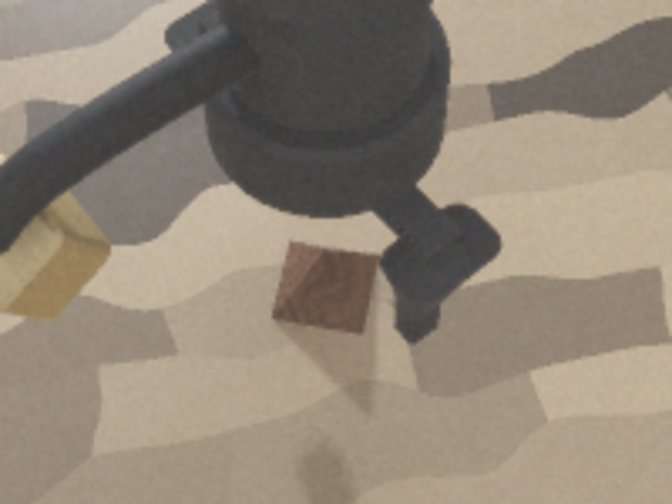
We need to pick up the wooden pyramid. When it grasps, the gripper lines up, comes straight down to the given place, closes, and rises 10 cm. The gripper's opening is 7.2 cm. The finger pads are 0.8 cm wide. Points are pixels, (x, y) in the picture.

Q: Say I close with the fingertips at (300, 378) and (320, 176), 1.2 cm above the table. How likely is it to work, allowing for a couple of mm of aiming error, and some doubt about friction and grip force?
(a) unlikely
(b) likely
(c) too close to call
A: c
